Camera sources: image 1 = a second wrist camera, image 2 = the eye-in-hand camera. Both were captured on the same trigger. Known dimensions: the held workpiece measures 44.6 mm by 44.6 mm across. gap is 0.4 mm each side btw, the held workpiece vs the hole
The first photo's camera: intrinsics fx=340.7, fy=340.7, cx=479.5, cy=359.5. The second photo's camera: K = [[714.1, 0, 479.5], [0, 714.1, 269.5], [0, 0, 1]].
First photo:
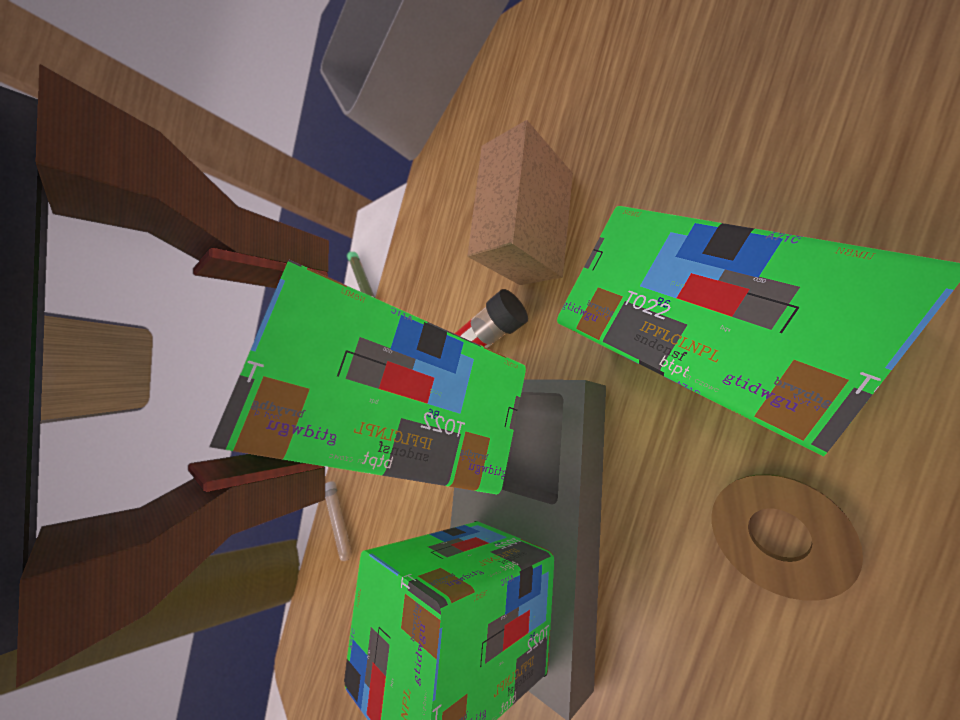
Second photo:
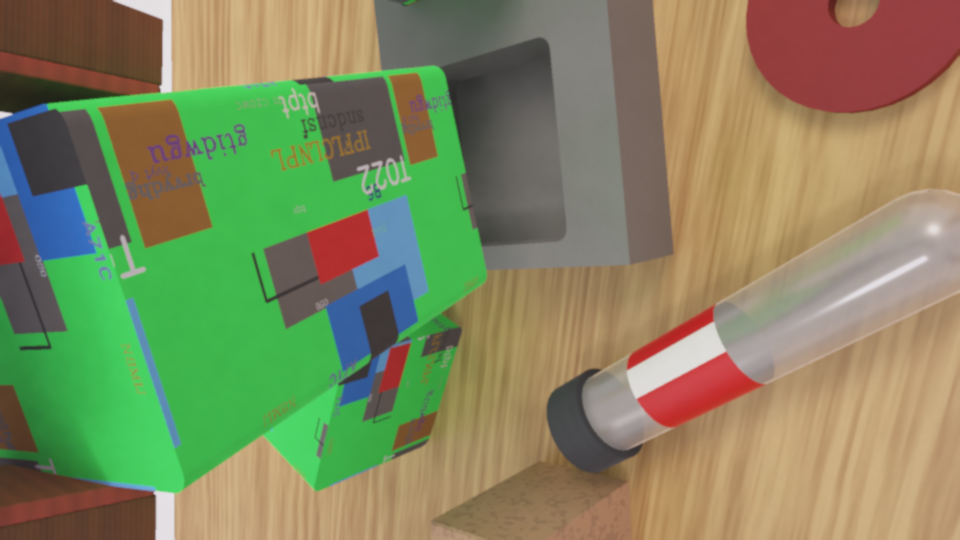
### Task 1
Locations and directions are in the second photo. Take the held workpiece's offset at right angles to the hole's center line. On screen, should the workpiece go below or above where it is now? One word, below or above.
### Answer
above
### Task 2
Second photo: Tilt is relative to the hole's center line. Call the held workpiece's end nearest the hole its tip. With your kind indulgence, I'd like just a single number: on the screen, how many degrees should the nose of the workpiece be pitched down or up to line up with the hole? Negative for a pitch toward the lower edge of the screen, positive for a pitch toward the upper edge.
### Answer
-9°
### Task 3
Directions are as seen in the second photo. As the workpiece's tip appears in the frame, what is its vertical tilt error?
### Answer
Tip tilted up
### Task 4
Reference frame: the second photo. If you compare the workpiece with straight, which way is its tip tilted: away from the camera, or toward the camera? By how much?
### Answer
Away from the camera, 13 degrees
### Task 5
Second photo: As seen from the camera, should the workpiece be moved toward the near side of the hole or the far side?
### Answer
near
